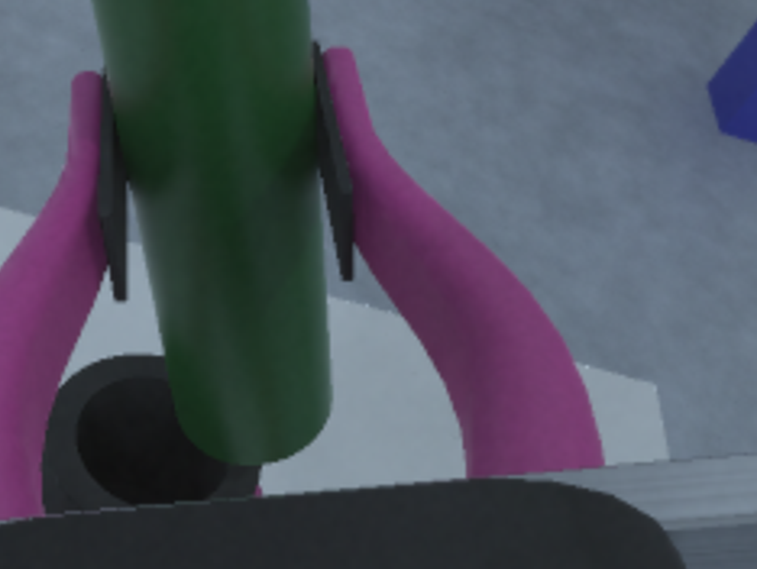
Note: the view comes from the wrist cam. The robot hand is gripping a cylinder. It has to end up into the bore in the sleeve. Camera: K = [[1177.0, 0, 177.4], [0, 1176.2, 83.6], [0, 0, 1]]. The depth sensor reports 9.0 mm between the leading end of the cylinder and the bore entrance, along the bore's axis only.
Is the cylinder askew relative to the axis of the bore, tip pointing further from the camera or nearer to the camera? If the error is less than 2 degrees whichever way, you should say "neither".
further

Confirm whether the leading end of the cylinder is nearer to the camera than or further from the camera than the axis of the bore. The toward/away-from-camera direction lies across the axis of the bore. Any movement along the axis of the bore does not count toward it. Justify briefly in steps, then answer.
Tip at (254, 401), bore at (154, 440)
Gap along the axis ≈ 9.0 mm
Pushed straight in, it lands at (240, 436)
Its miss has a component of 34.8 px further from the camera
Scale that way ≈ 5.02 px/mm
Offset = 34.8 / 5.02 = 6.9 mm
Answer: further

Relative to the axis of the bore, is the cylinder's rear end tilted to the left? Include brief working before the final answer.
Tip at (254, 401)
50 mm back along its center line: (224, 177)
If it were straight, that would be at (345, 166)
The difference has a component of 110.4 px to the left
At about 7.59 px/mm, that's 110.4 / 7.59 = 14.5 mm
Its rear end leans asin(14.5 / 50) = 17° that way, so its tip points to the right
Answer: yes
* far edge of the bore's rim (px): (176, 383)
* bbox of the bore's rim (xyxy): [75, 376, 230, 510]
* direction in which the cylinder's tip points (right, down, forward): [0.12, 0.76, 0.64]
